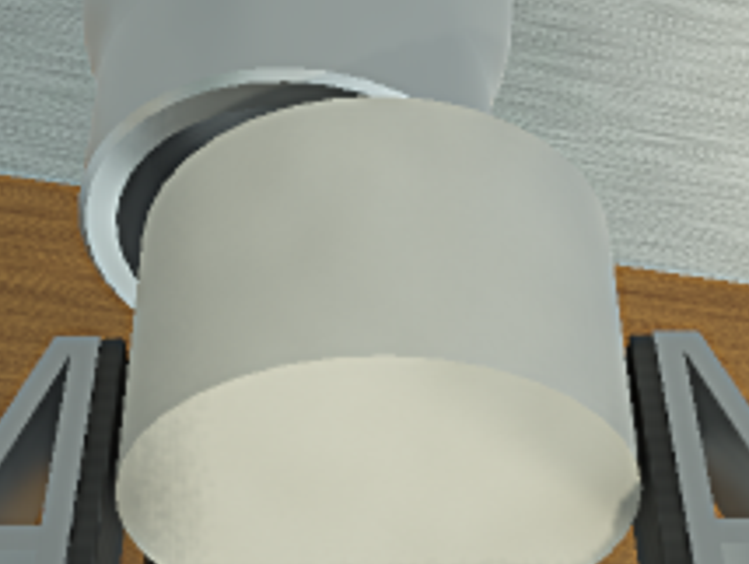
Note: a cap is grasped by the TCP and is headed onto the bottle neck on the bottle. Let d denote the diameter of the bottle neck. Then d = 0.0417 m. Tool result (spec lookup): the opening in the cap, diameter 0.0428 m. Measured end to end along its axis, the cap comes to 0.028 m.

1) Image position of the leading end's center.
(376, 263)

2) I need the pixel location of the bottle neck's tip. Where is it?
(290, 237)

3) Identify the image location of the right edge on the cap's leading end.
(606, 266)

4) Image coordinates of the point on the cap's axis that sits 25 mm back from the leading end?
(378, 482)

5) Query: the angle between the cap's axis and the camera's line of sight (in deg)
50°

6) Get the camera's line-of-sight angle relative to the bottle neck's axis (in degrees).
47°

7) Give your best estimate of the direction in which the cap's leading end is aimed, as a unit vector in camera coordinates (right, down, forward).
[-0.01, -0.81, 0.58]

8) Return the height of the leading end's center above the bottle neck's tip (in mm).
4 mm

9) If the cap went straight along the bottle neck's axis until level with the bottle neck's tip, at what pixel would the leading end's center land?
(376, 236)

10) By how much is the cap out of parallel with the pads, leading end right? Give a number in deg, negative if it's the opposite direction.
0

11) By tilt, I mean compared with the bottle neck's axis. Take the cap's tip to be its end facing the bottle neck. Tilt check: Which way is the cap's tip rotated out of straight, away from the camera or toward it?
The tip is rotated 3° toward the camera.

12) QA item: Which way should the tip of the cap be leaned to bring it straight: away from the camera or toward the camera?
The tip should be leaned 3° away from the camera.
